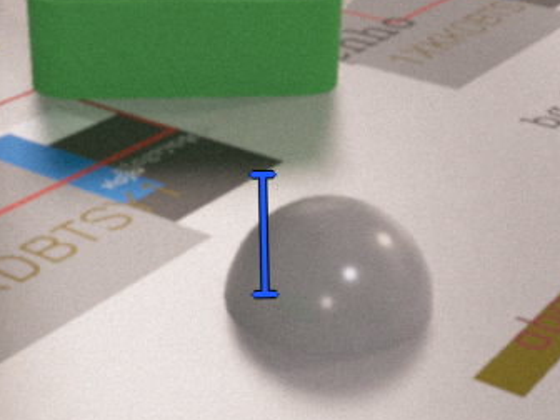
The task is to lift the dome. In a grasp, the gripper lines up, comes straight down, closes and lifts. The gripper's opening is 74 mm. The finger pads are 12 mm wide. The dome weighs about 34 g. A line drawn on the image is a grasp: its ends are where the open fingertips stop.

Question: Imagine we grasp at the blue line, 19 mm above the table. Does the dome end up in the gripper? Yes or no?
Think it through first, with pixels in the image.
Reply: Open fingertips: [262, 174] and [265, 294]
Way in: clear.
The fingers overlap it by 8 mm from their tips.
They meet a corner or a slope.
That's too steep for friction to hold.
Answer: No
